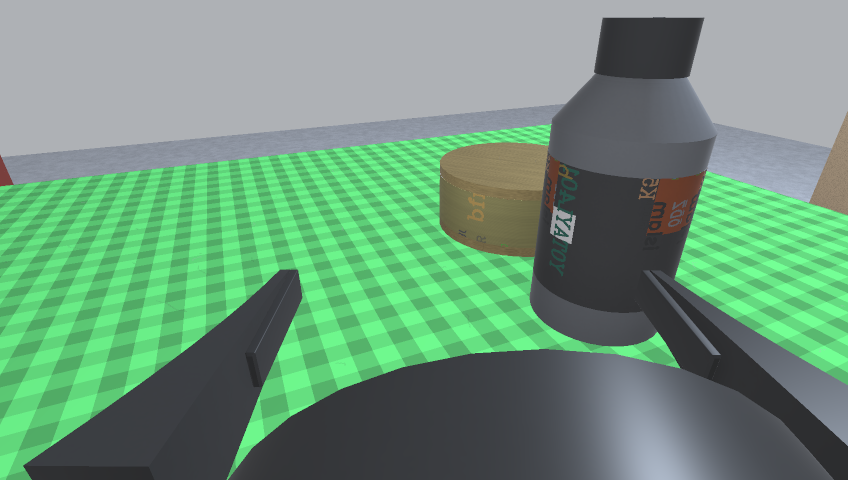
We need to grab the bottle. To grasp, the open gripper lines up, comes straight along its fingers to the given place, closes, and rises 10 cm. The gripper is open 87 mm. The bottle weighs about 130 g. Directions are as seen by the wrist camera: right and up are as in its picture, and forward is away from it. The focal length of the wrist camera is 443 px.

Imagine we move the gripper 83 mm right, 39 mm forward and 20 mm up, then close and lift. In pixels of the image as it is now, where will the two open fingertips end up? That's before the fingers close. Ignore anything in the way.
(570, 216) and (823, 216)

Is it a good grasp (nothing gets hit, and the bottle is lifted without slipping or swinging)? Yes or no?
No
